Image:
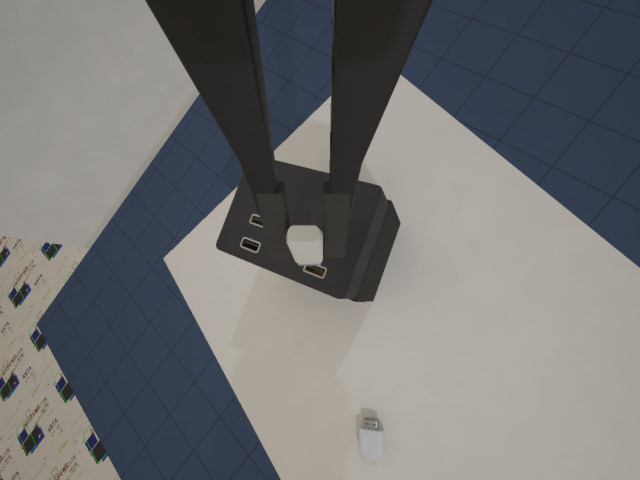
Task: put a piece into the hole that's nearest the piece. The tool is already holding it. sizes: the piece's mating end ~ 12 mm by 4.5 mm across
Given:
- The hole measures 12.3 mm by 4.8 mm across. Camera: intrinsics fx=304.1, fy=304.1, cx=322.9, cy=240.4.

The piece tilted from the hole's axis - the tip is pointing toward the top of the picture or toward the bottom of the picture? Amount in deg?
down, 10°

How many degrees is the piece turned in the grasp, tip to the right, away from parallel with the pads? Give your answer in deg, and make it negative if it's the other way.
0

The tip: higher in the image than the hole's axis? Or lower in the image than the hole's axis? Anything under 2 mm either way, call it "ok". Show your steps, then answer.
Tip at [309, 261], hole at [314, 269]
Gap along the axis ≈ 16.4 mm
Pushed straight in, it lands at [320, 264]
Its miss has a component of 6.3 px toward the top of the picture
Scale that way ≈ 1.71 px/mm
Offset = 6.3 / 1.71 = 3.7 mm
=> higher

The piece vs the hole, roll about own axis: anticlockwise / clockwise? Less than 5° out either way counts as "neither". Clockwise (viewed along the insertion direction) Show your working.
Across its tip, its midline runs from [298, 261] to [321, 261]
Matched to the hole, that would run from [299, 257] to [320, 265]
So it's rolled about 22° anticlockwise
=> anticlockwise

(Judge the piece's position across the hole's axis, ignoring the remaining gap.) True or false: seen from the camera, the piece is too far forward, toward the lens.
True

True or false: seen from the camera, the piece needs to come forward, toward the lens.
False

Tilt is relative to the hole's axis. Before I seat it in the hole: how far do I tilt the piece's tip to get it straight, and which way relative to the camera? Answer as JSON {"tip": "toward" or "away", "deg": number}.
{"tip": "toward", "deg": 17}

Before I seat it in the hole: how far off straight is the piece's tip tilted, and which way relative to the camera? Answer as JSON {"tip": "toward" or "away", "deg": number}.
{"tip": "away", "deg": 17}

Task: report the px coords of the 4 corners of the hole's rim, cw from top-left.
[307, 262], [325, 269], [322, 277], [304, 270]

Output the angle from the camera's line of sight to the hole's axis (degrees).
22°
